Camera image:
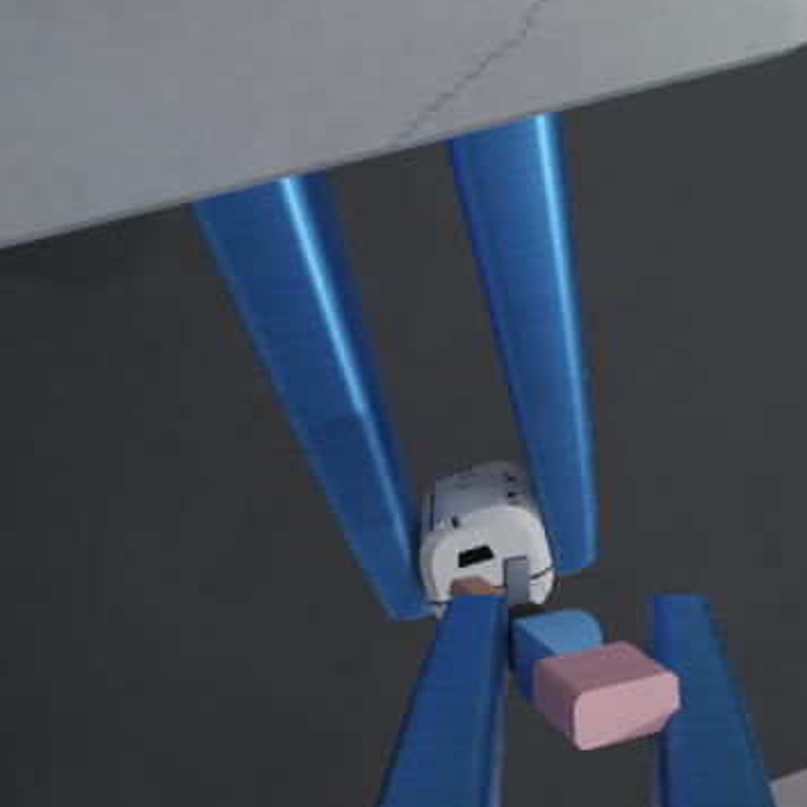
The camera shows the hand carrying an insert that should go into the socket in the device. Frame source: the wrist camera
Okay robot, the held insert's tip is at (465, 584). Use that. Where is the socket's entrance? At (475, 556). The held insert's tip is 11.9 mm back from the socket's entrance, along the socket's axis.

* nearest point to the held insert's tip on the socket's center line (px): (476, 590)
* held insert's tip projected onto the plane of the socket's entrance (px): (464, 550)

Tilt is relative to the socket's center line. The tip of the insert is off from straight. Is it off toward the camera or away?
away

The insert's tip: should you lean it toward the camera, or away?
toward

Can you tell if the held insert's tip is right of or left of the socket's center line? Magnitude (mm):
left, 1 mm

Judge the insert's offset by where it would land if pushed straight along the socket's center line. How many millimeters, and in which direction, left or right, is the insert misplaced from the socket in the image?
1 mm, left

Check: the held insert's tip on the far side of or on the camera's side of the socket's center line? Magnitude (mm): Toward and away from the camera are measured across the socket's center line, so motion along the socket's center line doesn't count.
camera's side, 1 mm

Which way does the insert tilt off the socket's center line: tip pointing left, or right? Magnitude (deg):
left, 19.8 deg

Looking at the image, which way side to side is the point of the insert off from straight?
Left

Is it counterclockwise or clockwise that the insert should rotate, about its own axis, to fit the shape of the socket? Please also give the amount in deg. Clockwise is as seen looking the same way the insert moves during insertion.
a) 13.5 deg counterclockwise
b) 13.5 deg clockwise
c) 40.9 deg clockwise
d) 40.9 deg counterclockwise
a

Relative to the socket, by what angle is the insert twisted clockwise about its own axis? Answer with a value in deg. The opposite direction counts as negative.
13.5
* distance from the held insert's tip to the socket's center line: 2 mm
